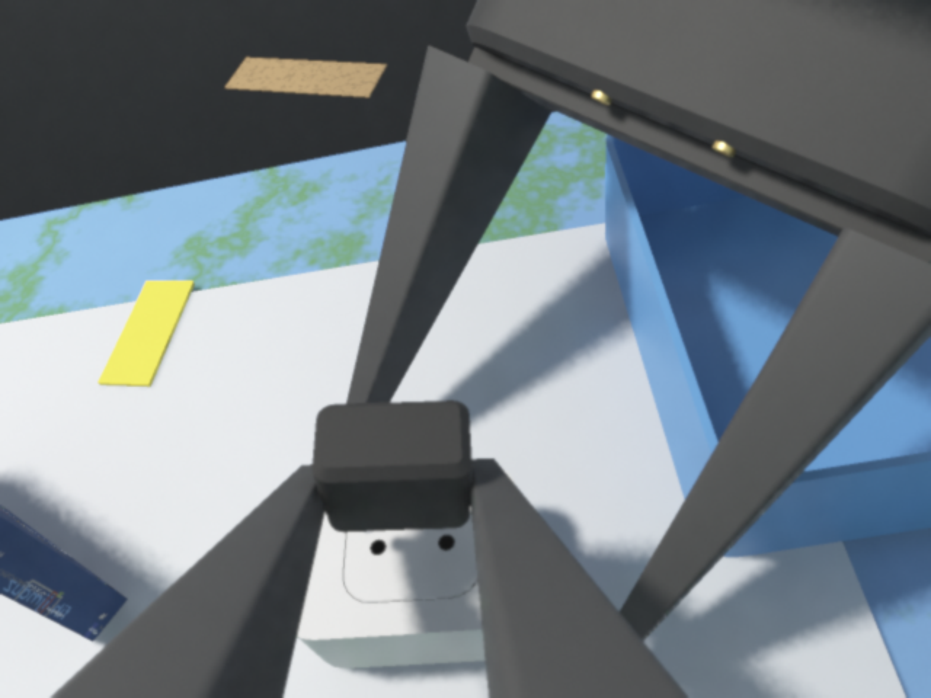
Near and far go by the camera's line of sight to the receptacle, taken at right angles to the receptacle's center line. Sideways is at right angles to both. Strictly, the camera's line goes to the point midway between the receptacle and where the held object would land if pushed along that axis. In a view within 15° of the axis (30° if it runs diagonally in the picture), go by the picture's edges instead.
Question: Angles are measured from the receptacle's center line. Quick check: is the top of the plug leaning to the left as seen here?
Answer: No.
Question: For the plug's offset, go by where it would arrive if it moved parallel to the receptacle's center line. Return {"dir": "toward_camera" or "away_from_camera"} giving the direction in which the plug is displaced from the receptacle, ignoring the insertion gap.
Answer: {"dir": "away_from_camera"}
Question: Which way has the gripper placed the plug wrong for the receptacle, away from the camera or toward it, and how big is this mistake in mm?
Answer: Away from the camera, 2 mm.
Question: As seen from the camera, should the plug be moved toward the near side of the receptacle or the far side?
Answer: near
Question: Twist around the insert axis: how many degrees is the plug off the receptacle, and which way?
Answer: 2°, counterclockwise
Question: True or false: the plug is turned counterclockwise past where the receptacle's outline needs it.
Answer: True
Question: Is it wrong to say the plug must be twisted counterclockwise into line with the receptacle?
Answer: Yes
